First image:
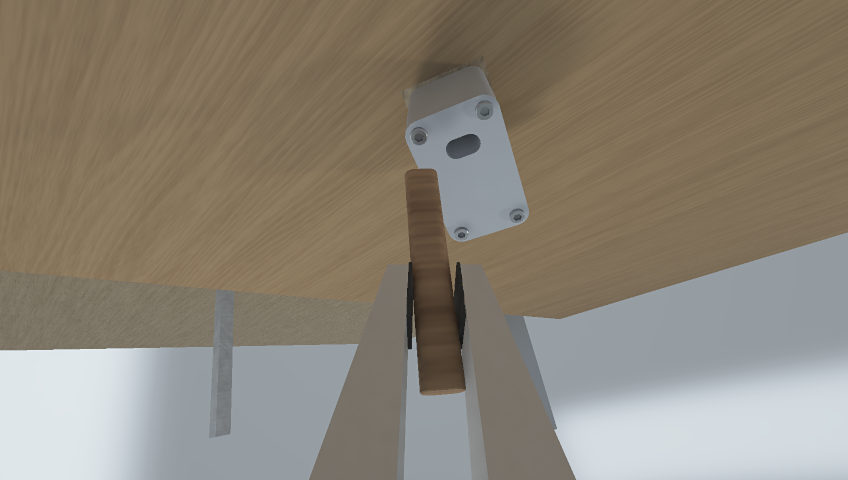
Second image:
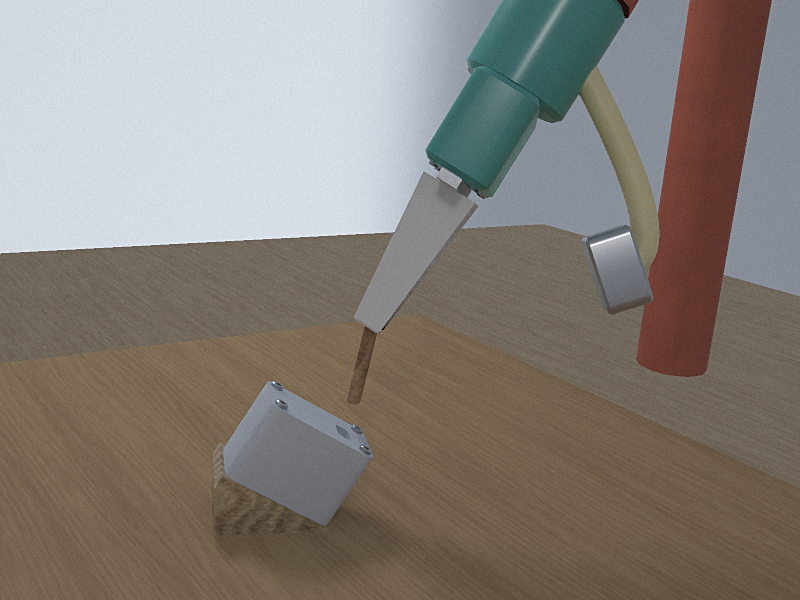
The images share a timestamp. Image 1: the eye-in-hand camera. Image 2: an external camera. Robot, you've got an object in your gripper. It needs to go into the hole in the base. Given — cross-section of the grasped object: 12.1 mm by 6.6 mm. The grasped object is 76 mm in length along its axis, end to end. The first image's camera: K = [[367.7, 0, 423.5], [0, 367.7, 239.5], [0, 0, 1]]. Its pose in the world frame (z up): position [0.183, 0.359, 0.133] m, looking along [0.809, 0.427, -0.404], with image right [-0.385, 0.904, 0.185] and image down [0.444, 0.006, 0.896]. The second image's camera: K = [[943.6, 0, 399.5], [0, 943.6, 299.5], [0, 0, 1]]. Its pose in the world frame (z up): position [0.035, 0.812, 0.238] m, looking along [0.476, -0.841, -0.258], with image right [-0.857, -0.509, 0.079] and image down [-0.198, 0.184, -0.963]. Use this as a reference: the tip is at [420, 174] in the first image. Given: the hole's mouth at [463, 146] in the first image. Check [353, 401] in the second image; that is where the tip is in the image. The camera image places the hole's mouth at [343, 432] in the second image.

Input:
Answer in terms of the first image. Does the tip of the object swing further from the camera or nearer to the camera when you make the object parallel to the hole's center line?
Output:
further
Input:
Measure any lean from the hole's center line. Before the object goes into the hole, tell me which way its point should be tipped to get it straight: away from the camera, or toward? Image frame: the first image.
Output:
Away
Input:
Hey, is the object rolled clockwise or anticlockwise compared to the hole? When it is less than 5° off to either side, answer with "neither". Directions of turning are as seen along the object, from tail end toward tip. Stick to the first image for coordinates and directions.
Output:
clockwise
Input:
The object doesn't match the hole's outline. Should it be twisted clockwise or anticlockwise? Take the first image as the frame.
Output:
anticlockwise
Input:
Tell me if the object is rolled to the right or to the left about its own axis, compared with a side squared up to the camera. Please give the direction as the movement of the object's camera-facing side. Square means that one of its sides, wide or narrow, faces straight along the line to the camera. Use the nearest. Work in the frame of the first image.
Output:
right
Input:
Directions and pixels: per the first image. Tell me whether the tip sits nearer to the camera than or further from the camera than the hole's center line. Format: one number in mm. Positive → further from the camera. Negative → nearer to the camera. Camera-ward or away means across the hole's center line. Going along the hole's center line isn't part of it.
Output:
3.6
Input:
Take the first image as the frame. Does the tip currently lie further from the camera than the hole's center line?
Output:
yes
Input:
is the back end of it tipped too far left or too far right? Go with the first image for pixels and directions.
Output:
right
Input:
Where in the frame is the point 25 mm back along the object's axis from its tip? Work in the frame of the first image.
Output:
[426, 230]
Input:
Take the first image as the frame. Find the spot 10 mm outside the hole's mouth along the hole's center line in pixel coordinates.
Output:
[465, 158]
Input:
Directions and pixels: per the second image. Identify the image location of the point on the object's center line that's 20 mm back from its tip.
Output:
[362, 365]
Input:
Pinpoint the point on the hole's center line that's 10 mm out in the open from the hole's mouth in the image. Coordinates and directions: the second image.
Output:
[354, 416]
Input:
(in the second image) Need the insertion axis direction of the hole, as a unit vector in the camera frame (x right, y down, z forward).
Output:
[-0.55, 0.83, 0.11]
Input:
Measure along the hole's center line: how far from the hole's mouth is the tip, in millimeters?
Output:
12.6 mm
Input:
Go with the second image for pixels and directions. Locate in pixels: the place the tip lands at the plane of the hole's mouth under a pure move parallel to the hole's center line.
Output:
[340, 420]
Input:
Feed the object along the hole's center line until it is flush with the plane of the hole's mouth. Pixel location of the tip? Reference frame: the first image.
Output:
[421, 159]
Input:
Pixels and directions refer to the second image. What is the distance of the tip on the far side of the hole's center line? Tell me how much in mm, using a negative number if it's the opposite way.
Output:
16.5
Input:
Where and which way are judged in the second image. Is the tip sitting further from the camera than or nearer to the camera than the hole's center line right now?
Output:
further
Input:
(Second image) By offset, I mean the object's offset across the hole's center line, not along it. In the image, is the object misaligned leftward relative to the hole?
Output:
Yes
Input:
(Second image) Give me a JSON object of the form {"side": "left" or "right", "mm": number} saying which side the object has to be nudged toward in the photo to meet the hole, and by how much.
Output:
{"side": "right", "mm": 4.7}
